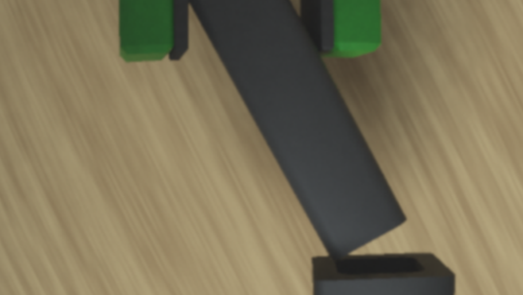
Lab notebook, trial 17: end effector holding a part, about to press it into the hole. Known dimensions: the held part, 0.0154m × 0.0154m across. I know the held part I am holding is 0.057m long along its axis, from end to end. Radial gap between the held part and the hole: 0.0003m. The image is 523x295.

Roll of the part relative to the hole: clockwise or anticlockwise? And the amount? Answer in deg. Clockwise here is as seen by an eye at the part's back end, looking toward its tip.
2 deg anticlockwise

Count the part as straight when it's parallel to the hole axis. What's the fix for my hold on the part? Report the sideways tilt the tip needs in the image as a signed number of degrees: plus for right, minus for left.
-27°

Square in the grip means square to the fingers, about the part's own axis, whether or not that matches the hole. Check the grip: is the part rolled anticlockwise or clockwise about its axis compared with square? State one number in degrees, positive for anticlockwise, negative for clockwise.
-14

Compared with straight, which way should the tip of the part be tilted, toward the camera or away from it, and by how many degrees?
Toward the camera, 5°

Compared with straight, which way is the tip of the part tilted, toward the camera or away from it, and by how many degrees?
Away from the camera, 5°

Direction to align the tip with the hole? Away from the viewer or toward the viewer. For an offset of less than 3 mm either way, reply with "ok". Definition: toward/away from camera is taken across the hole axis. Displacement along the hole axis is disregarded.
ok

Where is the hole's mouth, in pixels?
[378, 265]

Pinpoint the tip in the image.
[365, 234]

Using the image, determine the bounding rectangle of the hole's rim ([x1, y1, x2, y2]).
[333, 256, 428, 275]

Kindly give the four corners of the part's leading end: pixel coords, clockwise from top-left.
[326, 247], [395, 209], [410, 220], [332, 263]

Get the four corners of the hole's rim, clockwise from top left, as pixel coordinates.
[333, 259], [414, 256], [428, 271], [338, 275]

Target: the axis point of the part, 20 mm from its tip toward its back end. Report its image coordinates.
[313, 139]

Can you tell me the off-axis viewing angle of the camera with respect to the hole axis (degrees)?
79

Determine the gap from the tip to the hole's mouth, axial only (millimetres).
6

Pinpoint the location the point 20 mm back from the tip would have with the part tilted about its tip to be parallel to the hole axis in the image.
[363, 125]

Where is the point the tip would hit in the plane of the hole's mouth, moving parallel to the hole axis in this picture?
[366, 266]
